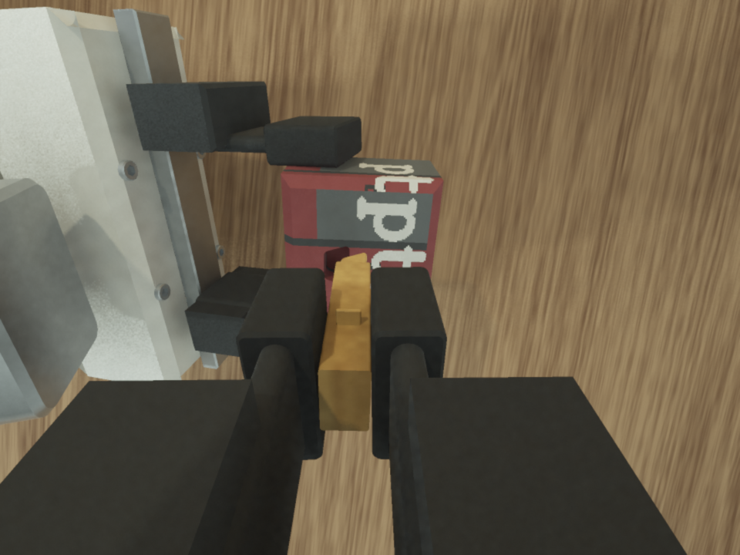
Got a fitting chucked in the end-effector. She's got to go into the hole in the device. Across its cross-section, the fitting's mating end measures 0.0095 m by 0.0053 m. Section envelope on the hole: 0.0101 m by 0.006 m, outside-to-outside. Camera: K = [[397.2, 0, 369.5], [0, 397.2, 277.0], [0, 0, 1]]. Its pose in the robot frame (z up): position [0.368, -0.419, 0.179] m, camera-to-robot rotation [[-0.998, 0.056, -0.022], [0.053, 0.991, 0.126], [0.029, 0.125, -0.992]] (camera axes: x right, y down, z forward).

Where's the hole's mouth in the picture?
x=336, y=265

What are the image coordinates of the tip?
x=353, y=272

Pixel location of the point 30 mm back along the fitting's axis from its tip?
x=347, y=364

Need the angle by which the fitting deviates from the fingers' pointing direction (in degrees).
1.2 degrees

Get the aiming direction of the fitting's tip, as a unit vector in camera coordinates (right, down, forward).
[-0.01, -0.47, 0.89]

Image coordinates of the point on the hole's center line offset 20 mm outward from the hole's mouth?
x=329, y=312

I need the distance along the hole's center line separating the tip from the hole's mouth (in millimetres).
7.6 mm

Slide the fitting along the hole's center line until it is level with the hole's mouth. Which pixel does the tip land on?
x=354, y=257

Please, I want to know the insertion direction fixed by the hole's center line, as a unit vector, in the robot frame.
[-0.04, -0.35, -0.94]

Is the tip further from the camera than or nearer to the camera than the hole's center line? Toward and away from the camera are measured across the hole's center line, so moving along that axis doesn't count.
Nearer

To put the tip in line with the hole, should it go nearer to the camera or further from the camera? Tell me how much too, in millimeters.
Further, 2.8 mm

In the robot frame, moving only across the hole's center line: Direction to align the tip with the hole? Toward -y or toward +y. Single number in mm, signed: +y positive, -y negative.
1.9

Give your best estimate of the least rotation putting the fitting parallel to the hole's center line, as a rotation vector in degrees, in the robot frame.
[0, 0, 0]

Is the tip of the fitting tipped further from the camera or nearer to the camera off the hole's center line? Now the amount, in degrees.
0.0 degrees

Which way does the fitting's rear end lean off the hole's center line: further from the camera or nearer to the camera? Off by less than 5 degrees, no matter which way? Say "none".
none

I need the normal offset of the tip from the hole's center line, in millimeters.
4.8 mm
